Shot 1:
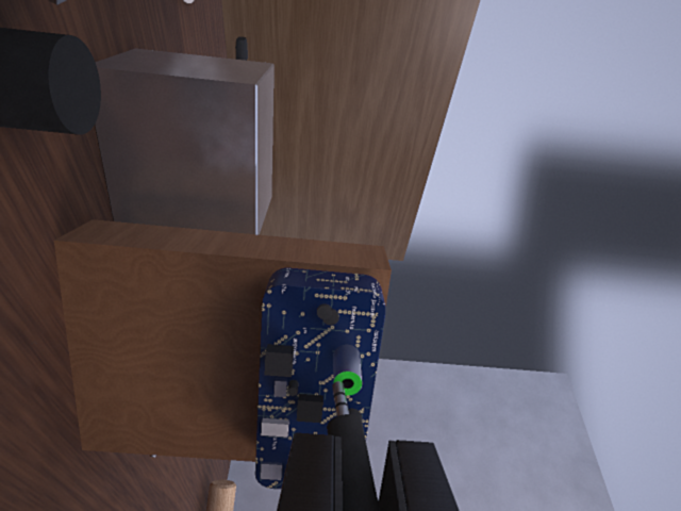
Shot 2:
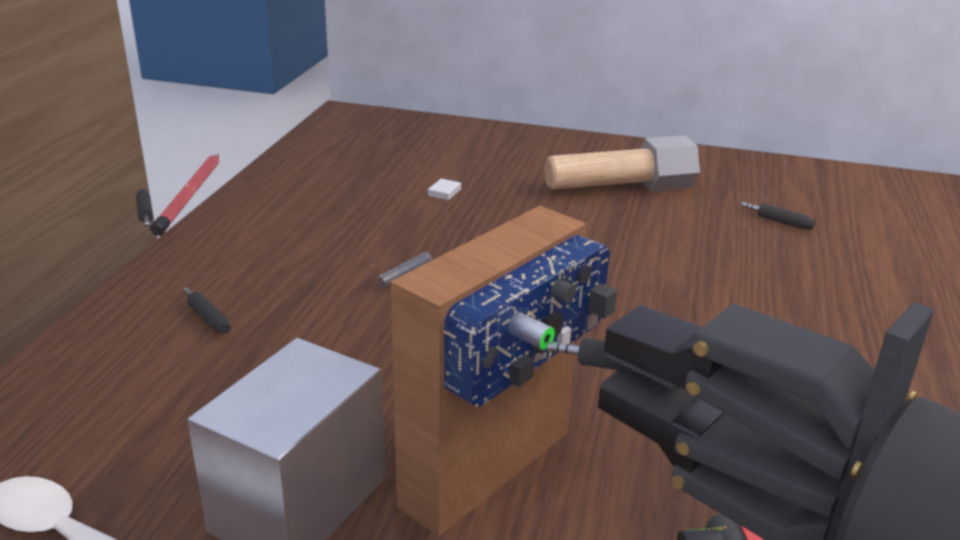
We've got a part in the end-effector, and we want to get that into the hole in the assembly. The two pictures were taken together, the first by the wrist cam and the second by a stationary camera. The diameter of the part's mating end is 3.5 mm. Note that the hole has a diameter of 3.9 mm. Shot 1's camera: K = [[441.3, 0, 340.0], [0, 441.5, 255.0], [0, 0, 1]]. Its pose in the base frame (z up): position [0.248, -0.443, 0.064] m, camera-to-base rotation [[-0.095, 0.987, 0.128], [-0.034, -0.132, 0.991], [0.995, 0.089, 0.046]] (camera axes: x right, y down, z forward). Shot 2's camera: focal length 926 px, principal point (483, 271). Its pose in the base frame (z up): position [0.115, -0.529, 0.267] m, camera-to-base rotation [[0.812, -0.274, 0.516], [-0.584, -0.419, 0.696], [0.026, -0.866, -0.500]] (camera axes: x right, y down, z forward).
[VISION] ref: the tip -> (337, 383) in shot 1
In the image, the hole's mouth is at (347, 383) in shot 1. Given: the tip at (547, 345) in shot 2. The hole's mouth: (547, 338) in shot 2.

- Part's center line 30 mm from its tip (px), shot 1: (354, 482)
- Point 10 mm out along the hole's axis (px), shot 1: (348, 405)
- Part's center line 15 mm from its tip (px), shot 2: (585, 351)
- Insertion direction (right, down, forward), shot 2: [-0.75, -0.35, 0.56]
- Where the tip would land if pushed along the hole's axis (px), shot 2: (546, 345)
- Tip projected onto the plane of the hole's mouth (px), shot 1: (337, 382)
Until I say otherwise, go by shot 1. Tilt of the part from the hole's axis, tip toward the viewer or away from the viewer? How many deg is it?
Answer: Toward, 16°
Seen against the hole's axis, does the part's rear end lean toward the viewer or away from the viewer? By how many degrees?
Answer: Away, 16°
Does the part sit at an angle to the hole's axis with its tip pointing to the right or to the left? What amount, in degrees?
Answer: Left, 7°
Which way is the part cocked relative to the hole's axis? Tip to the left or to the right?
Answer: Left
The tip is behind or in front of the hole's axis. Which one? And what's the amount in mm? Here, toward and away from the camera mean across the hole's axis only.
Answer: In front, 0.4 mm
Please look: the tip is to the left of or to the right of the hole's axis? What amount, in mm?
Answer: Left, 3.1 mm
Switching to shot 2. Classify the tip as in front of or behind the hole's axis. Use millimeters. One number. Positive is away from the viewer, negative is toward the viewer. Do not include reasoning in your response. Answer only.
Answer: +2.0
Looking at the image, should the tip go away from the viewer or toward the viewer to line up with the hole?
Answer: Toward
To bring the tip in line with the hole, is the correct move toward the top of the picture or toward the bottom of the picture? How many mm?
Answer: Up, 2.4 mm
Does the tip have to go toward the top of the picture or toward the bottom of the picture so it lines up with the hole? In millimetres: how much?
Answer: Up, 2.4 mm
